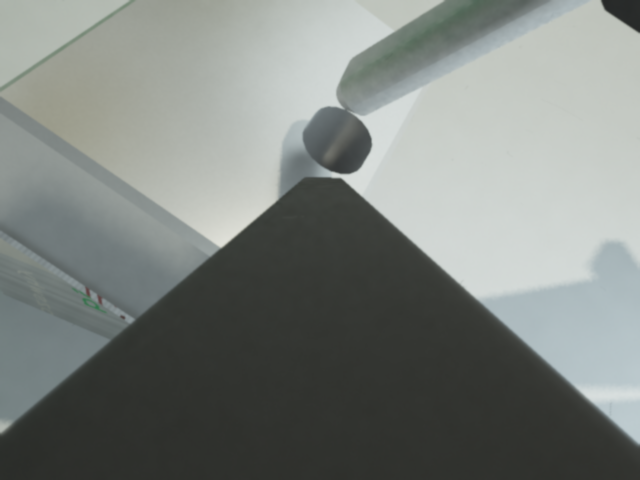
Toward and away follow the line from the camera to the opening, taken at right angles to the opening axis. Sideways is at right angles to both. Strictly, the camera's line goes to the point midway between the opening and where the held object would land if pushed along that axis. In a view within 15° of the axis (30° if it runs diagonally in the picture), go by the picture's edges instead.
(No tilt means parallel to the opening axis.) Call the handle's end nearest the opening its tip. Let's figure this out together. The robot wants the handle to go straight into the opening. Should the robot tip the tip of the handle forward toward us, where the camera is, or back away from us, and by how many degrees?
Forward toward us, 2 degrees.

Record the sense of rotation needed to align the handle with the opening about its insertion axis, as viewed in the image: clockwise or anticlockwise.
clockwise

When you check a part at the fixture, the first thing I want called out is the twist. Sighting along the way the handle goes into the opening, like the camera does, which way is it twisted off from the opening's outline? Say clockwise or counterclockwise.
counterclockwise

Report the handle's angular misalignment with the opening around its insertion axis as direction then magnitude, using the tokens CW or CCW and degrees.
CCW 7

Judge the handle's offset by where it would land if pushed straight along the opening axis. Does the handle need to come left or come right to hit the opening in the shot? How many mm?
Right, 4.6 mm

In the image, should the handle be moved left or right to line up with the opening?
Right

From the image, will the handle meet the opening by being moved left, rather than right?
No

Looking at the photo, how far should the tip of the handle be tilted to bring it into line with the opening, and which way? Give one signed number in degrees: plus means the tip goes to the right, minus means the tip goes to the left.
21°

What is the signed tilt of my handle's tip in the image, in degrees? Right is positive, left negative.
-21°
